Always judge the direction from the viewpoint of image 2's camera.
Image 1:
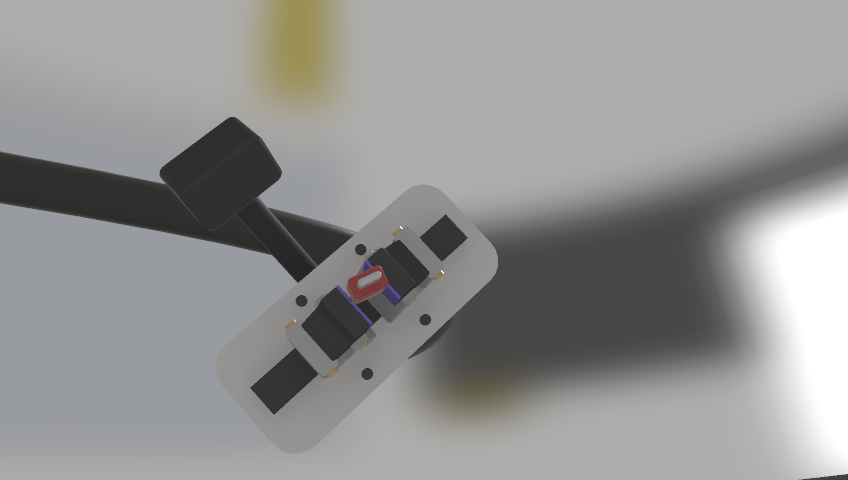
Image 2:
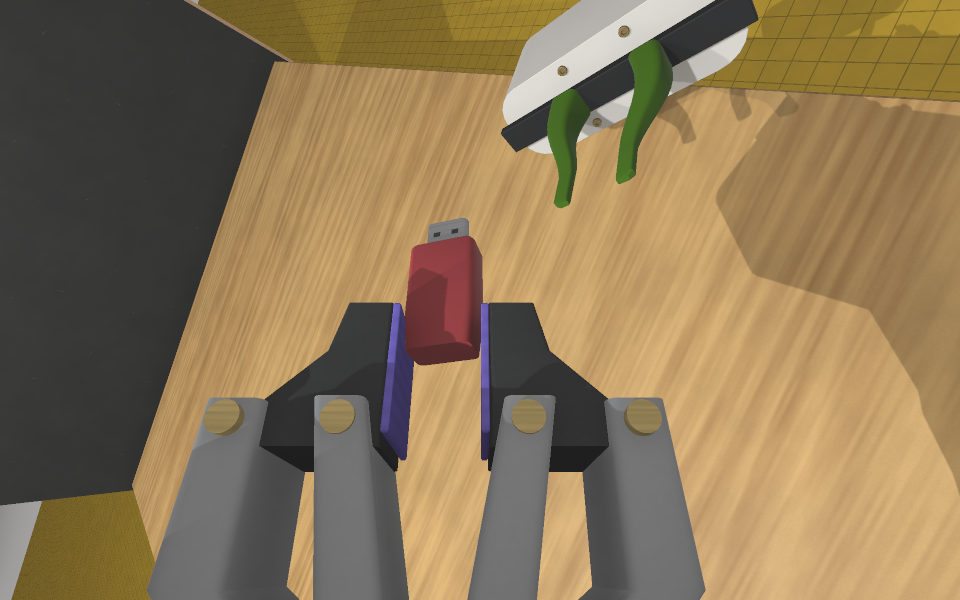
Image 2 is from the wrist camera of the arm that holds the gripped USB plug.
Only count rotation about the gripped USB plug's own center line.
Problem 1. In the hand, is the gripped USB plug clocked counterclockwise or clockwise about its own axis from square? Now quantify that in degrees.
counterclockwise, 16 deg

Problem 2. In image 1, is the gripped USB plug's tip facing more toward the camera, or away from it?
toward
